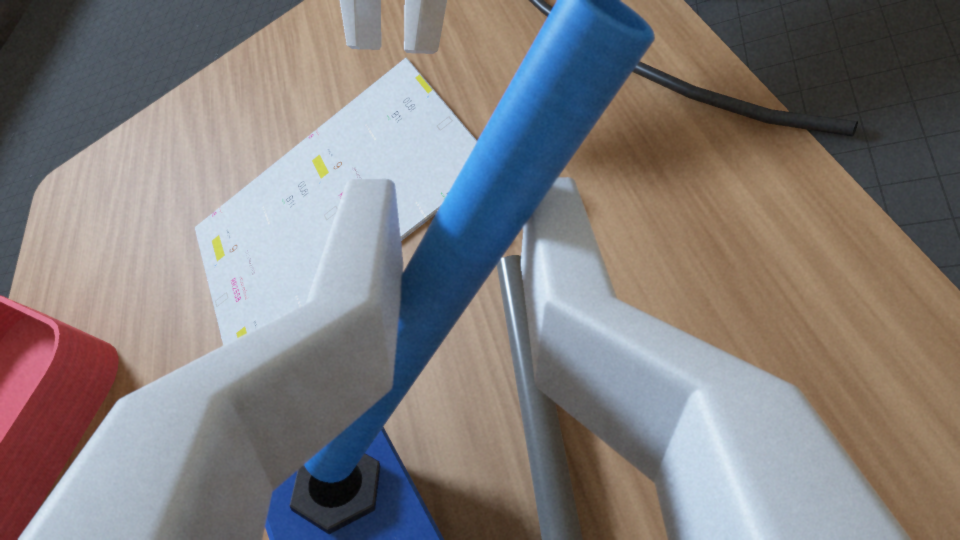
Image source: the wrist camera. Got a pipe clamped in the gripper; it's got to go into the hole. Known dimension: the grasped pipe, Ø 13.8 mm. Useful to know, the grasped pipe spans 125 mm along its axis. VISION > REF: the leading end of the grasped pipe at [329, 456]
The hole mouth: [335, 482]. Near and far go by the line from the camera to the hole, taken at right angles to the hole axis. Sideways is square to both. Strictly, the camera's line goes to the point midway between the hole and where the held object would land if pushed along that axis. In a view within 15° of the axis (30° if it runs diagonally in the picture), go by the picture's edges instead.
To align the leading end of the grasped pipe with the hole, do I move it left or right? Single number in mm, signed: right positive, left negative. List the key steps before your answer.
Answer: Tip at [329, 456], hole at [335, 482]
Gap along the axis ≈ 11.5 mm
Pushed straight in, it lands at [336, 478]
Its miss has a component of 1.8 px right
Scale that way ≈ 3.93 px/mm
Offset = 1.8 / 3.93 = 0.5 mm
Answer: -0.5
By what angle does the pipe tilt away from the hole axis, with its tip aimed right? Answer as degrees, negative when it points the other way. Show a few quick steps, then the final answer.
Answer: Tip at [329, 456]
50 mm back along its center line: [402, 341]
If it were straight, that would be at [289, 326]
The difference has a component of 102.2 px right
At about 5.04 px/mm, that's 102.2 / 5.04 = 20.3 mm
Its rear end leans asin(20.3 / 50) = 24° that way, so its tip points left
Answer: -24
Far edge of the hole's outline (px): [328, 460]
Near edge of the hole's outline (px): [342, 505]
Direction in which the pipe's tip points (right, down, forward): [-0.45, 0.66, 0.60]
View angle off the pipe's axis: 32 degrees
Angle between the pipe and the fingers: 90 degrees
